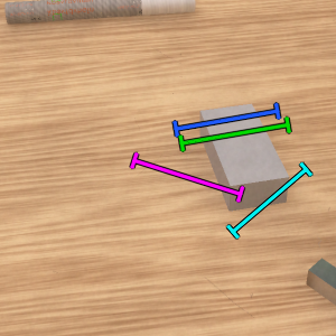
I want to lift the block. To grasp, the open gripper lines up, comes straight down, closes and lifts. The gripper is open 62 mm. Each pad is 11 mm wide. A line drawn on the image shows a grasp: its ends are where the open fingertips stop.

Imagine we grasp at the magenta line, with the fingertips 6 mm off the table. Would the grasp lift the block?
No
